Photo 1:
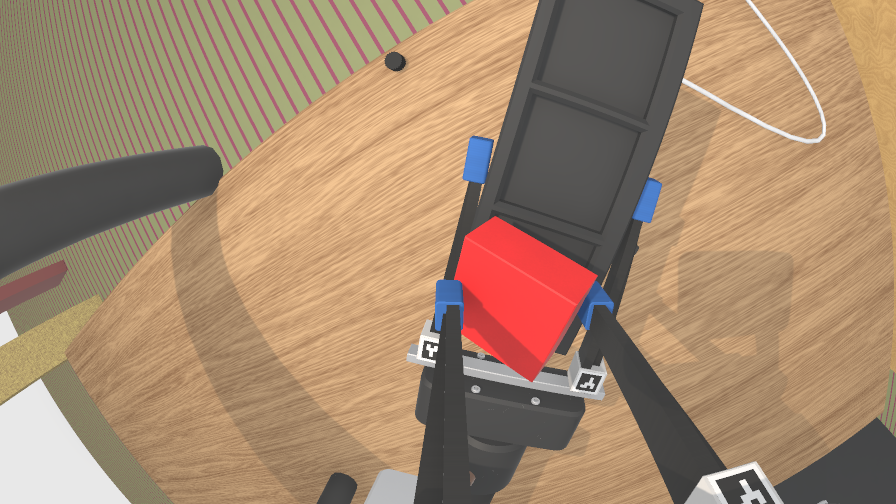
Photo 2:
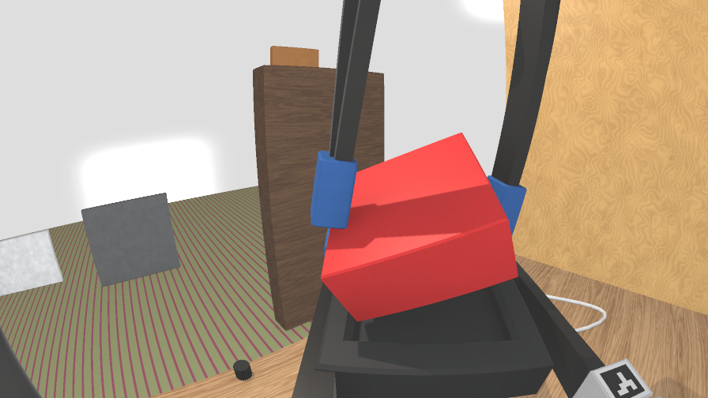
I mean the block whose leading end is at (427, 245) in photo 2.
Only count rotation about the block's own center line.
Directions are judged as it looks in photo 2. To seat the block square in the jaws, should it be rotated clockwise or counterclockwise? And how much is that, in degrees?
counterclockwise, 11 degrees
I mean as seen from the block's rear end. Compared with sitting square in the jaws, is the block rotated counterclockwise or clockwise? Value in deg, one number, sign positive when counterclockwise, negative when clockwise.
-11
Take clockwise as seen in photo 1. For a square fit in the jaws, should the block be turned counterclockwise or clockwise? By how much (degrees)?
counterclockwise, 11 degrees
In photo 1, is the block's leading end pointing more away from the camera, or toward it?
away
